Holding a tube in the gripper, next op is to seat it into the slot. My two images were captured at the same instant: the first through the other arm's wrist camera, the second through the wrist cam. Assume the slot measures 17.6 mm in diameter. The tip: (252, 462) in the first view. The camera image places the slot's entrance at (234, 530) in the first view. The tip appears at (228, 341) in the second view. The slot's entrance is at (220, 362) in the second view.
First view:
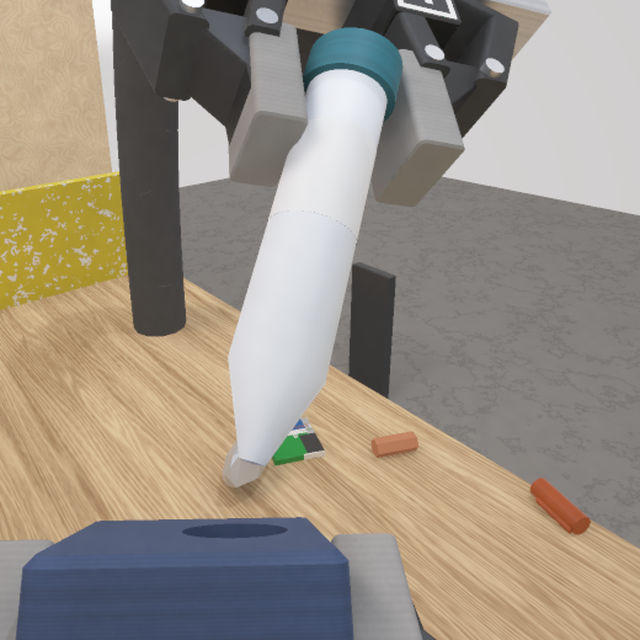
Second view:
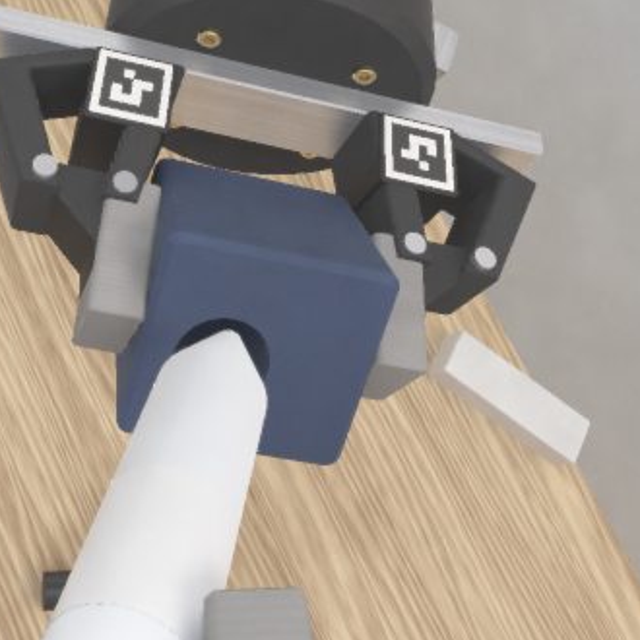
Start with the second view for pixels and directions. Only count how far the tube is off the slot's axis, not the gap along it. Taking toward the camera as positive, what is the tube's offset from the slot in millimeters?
10 mm

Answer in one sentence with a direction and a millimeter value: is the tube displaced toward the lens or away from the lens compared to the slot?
It is displaced 10 mm toward the lens.

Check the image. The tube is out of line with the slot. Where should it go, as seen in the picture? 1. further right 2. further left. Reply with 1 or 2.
2

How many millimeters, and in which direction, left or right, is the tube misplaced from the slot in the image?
2 mm, right
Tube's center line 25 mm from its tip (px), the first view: (290, 315)
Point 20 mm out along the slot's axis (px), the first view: (233, 406)
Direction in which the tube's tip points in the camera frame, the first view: [-0.27, 0.87, -0.40]
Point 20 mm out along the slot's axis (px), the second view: (236, 432)
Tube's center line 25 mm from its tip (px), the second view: (196, 438)
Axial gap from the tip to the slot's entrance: 11 mm
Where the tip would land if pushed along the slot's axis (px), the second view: (221, 309)
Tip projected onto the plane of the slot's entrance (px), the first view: (253, 539)
